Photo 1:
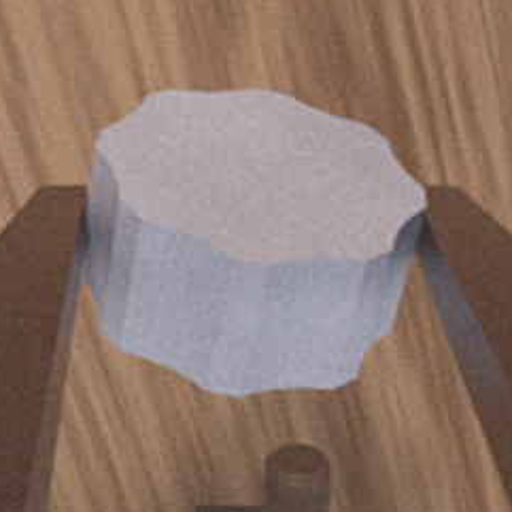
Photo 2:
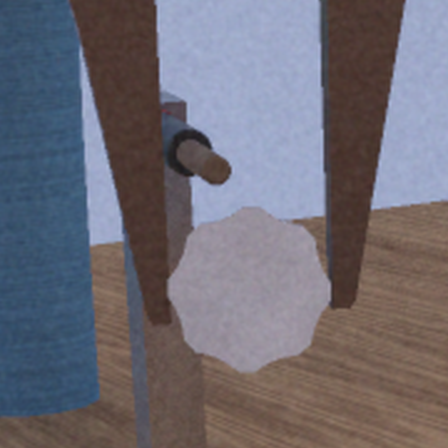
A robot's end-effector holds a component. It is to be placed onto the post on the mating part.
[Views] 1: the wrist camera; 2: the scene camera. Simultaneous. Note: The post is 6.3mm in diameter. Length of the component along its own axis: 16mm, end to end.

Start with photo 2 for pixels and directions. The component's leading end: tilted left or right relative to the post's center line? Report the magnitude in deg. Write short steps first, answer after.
Leading end at [249, 286]
10 mm back along its center line: [249, 288]
If it were straight, that would be at [256, 293]
The difference has a component of 7.2 px left
At about 4.68 px/mm, that's 7.2 / 4.68 = 1.5 mm
Its tail end leans asin(1.5 / 10) = 9° that way, so its leading end points right
Answer: 9° right
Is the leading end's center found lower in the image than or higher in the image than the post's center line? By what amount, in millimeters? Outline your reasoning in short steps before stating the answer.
Leading end at [249, 286], post at [217, 171]
Gap along the axis ≈ 3.2 mm
Pushed straight on, it lands at [246, 284]
Its miss has a component of 113.3 px toward the bottom of the picture
Scale that way ≈ 4.67 px/mm
Offset = 113.3 / 4.67 = 24.3 mm
Answer: 24.3 mm lower
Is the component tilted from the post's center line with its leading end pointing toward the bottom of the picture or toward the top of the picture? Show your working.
Leading end at [249, 286]
10 mm back along its center line: [249, 288]
If it were straight, that would be at [256, 293]
The difference has a component of 4.5 px toward the top of the picture
At about 4.72 px/mm, that's 4.5 / 4.72 = 1.0 mm
Its tail end leans asin(1.0 / 10) = 6° that way, so its leading end points toward the bottom of the picture
Answer: down
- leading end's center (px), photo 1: [234, 294]
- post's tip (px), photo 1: [298, 458]
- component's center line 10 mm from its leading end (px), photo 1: [250, 218]
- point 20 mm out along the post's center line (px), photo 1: [306, 271]
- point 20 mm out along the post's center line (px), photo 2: [231, 180]
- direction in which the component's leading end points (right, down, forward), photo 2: [0.07, -0.18, 0.98]
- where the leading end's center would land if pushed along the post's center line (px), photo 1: [234, 319]
